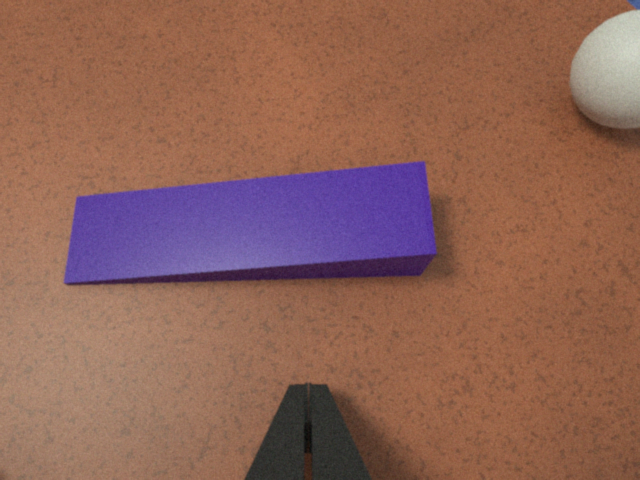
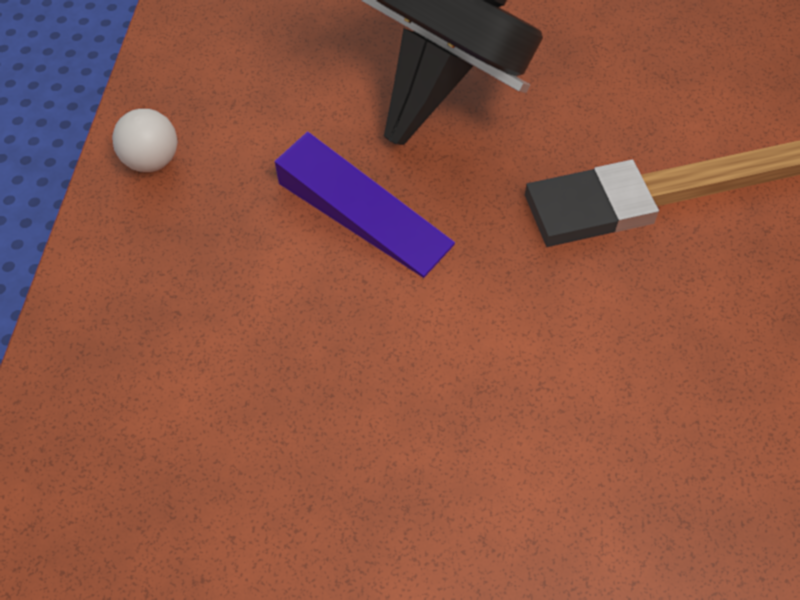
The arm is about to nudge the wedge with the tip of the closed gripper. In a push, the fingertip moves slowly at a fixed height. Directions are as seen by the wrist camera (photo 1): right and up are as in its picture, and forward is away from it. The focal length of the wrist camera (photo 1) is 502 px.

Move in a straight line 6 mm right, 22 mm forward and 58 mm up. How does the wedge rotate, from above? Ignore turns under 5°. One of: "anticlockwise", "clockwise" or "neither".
anticlockwise

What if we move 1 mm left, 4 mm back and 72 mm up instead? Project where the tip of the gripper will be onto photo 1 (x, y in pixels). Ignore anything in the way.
(304, 155)

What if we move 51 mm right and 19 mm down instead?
(479, 460)
